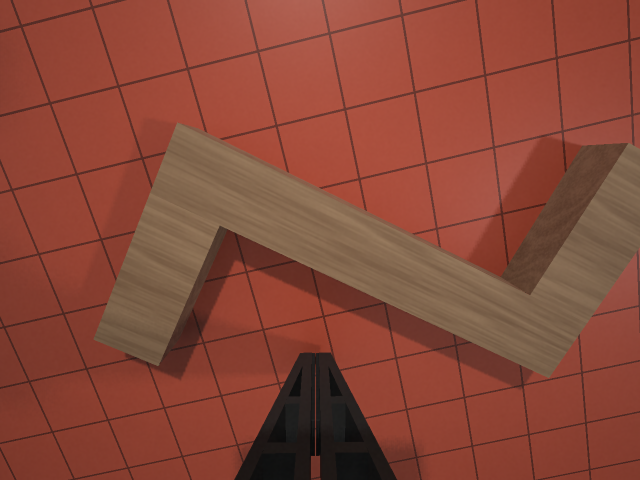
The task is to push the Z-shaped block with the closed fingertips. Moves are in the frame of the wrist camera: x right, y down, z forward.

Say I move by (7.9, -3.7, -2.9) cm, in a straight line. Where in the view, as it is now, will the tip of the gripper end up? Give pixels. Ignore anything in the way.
(596, 268)

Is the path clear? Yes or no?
No
